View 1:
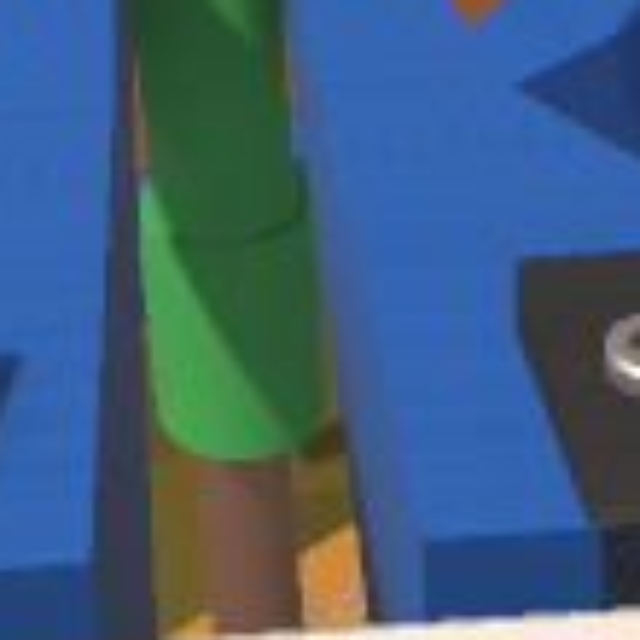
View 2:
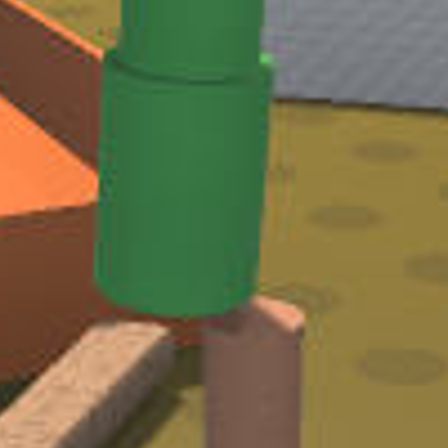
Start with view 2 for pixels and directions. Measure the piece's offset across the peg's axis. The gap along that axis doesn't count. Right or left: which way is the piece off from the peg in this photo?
It's off to the left.
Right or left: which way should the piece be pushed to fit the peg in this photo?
It should be pushed to the right.
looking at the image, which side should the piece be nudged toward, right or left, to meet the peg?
right
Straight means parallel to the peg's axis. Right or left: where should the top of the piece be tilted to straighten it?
left
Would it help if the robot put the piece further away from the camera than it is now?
No
